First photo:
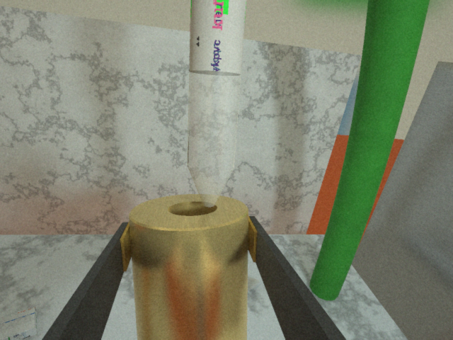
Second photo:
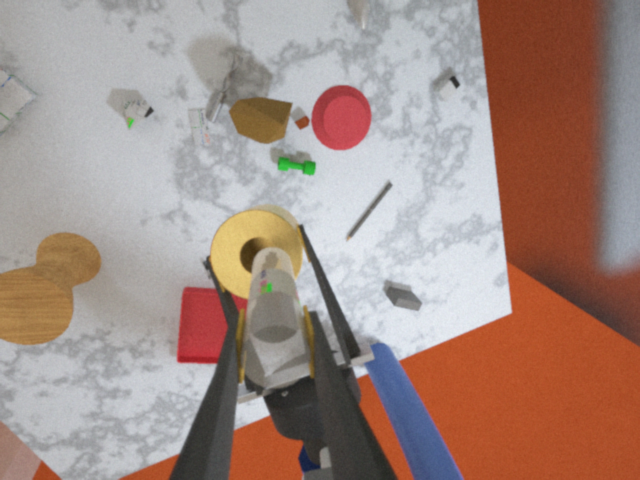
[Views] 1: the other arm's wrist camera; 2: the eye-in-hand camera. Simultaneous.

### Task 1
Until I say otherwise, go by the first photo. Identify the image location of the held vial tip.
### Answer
(208, 204)
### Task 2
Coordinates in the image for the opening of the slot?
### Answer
(192, 208)
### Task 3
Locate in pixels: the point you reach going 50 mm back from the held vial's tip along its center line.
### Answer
(213, 107)
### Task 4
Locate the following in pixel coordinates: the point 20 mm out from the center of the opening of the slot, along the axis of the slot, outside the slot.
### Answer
(191, 171)
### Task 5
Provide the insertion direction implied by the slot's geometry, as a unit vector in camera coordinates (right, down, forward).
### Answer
[0.00, 0.98, 0.18]
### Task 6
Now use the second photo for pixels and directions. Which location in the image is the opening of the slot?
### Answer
(259, 256)
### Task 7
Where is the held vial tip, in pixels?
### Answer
(271, 256)
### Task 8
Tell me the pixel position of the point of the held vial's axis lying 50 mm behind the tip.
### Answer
(272, 280)
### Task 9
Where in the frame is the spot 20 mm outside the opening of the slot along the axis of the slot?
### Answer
(255, 262)
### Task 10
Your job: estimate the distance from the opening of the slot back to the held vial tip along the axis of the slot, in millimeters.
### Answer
2.2 mm
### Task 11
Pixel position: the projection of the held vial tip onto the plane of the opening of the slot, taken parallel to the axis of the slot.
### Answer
(272, 256)
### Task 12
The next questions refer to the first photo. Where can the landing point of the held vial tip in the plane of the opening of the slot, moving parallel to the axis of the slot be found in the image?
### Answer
(208, 208)
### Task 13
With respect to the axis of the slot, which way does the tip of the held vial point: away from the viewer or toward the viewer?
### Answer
Away
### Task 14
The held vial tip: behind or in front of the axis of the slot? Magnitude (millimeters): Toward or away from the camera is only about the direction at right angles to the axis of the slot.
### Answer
In front, 2.4 mm
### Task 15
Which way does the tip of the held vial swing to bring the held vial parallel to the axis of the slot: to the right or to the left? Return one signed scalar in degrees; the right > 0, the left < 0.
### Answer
3
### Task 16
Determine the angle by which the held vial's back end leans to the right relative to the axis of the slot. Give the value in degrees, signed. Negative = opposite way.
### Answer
3
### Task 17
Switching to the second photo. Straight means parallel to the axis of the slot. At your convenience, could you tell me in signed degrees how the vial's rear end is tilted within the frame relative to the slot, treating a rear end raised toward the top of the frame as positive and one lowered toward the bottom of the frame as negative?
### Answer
-5°
